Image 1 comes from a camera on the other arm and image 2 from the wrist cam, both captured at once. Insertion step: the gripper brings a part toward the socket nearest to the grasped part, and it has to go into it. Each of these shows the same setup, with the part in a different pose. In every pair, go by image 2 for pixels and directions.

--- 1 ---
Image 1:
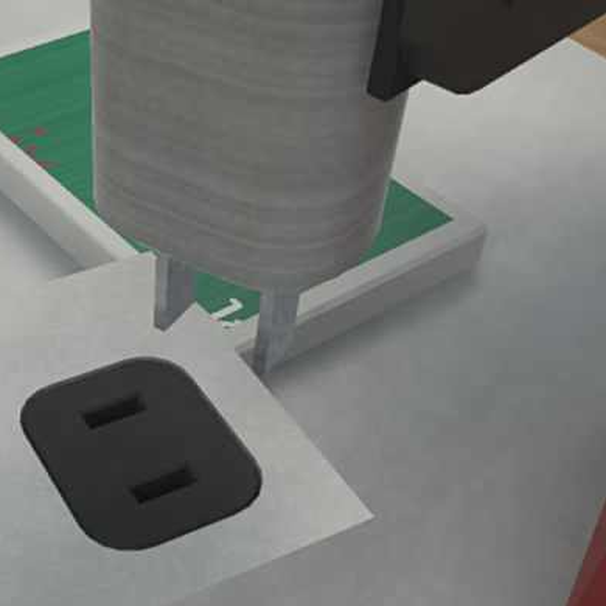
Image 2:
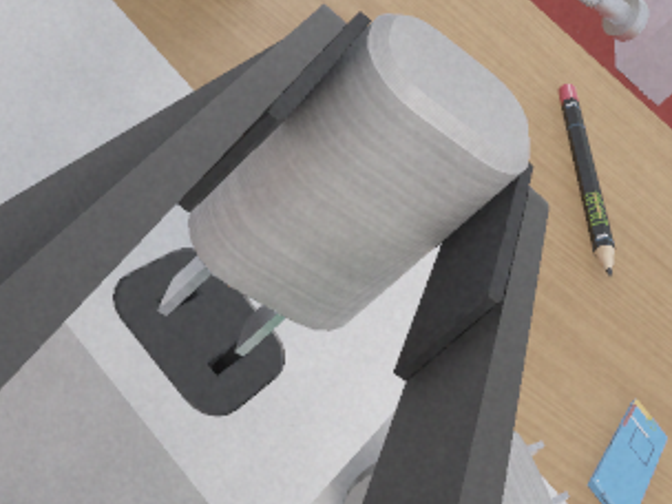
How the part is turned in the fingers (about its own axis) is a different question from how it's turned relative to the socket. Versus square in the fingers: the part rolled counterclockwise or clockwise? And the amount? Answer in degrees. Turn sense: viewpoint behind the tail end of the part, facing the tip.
11° counterclockwise
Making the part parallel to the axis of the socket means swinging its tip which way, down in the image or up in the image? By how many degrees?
0°
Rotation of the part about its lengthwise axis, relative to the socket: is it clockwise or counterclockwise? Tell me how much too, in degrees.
29° counterclockwise

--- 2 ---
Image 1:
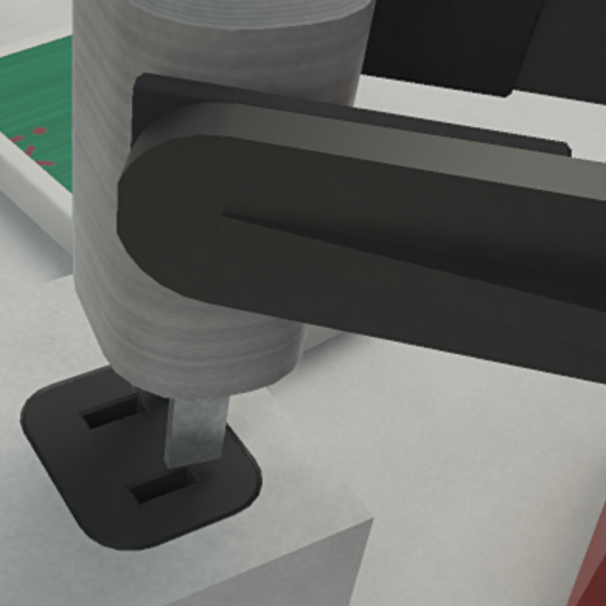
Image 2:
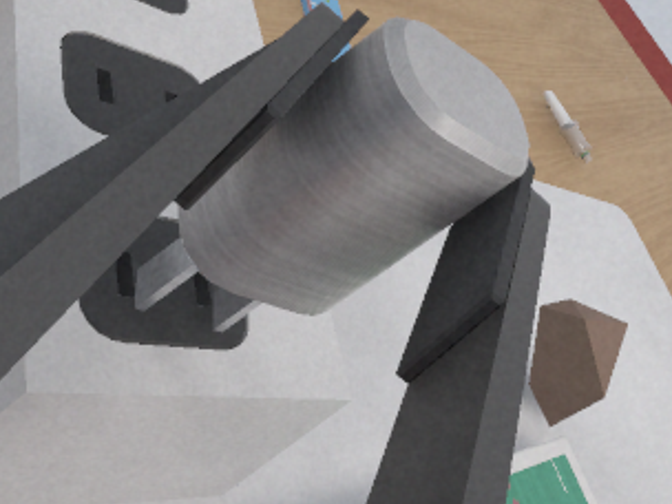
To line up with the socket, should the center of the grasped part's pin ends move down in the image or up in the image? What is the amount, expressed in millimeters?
4 mm up
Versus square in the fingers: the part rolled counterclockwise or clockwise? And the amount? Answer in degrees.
31° counterclockwise
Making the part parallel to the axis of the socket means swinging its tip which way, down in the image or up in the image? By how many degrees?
2° down
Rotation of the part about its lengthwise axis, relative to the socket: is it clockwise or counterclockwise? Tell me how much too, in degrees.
9° clockwise

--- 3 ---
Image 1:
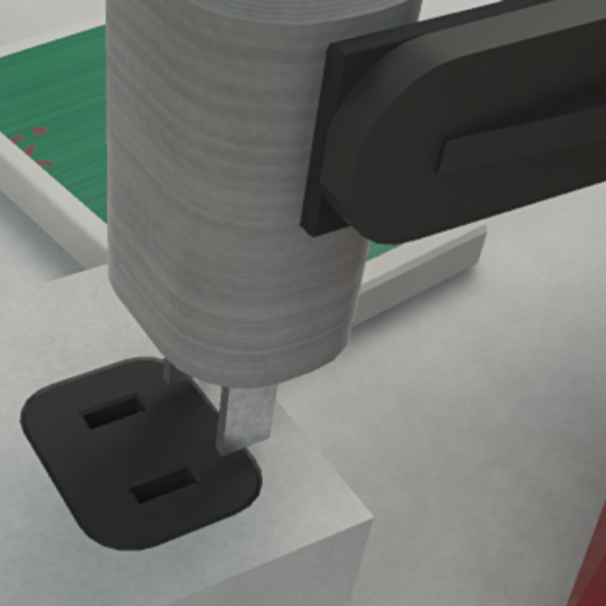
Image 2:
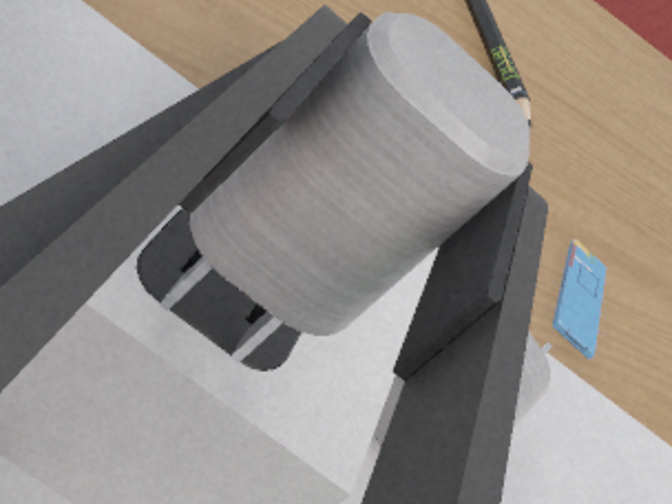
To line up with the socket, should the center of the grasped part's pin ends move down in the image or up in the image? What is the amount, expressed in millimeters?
2 mm up
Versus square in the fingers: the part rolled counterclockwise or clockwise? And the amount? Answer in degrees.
0°
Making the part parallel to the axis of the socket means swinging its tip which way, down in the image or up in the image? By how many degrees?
0°
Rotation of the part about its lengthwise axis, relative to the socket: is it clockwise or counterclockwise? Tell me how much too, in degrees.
0°

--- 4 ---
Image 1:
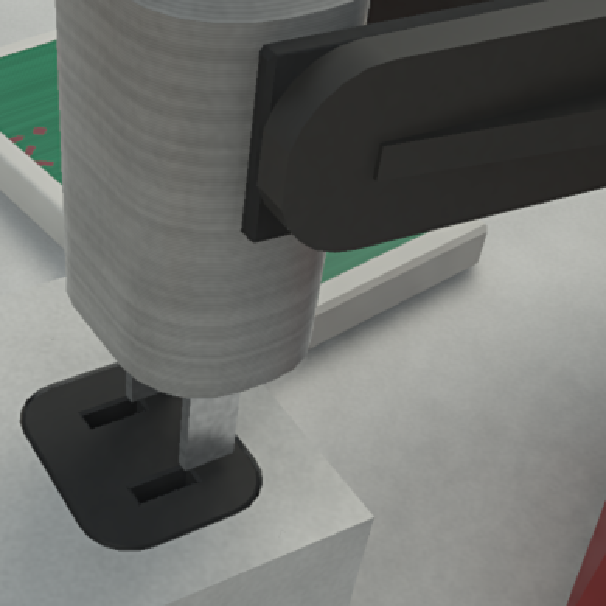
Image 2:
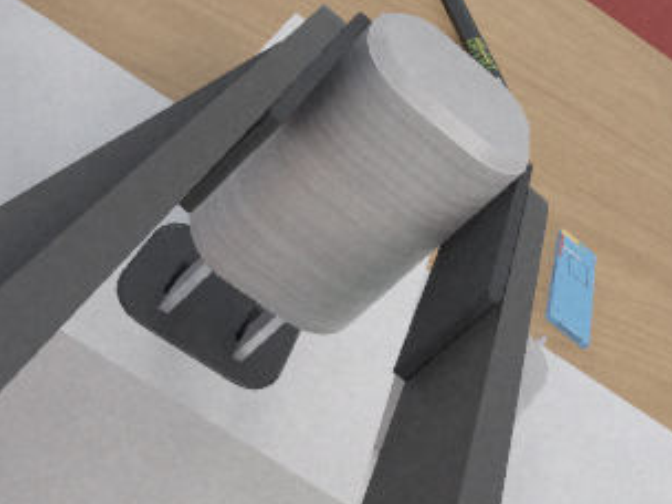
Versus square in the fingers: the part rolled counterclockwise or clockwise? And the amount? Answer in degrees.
4° counterclockwise
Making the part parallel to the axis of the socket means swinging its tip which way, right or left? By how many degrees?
2° right
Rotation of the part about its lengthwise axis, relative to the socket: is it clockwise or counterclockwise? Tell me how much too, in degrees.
1° counterclockwise

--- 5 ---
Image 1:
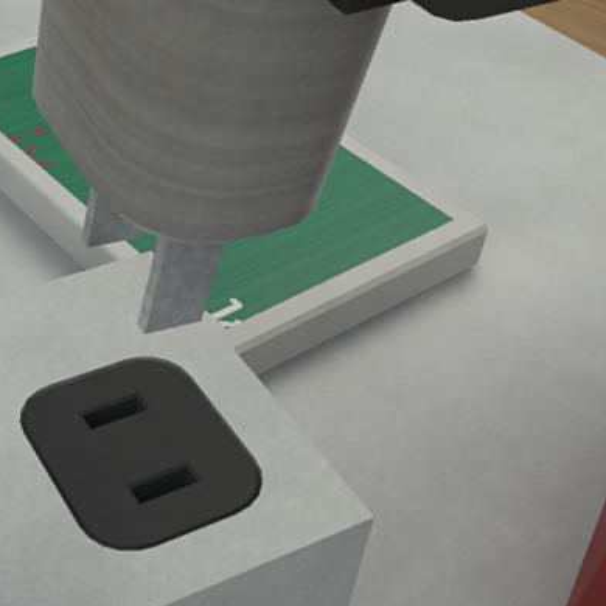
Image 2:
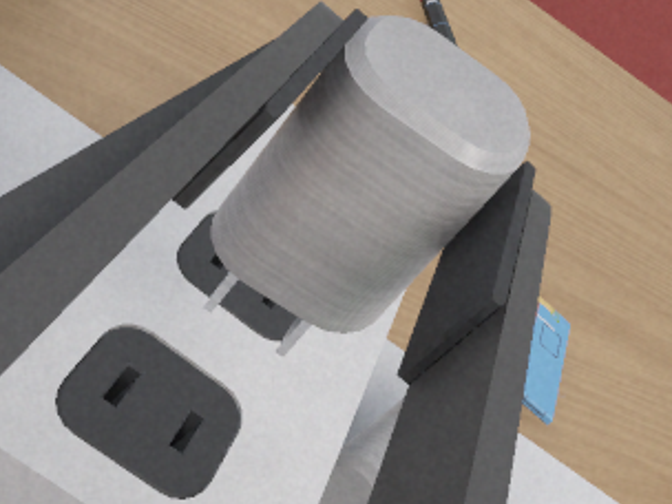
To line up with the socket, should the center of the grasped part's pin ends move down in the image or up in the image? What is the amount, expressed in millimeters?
0 mm
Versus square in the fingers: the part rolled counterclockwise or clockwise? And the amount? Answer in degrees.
0°
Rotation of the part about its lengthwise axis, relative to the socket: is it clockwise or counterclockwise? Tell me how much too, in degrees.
0°

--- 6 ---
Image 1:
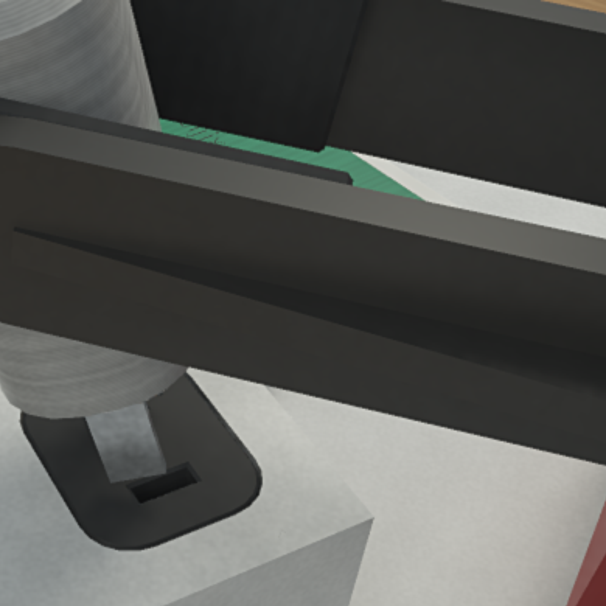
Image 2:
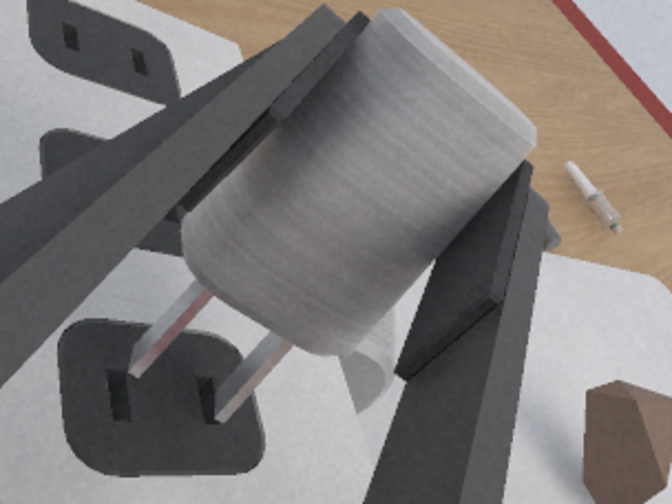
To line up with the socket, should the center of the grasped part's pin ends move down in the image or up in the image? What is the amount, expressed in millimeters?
0 mm
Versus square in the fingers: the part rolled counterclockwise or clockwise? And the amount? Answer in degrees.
11° counterclockwise
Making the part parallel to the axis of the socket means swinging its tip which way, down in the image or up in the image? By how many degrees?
3° up
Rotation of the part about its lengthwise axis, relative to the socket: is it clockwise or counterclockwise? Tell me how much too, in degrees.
26° clockwise
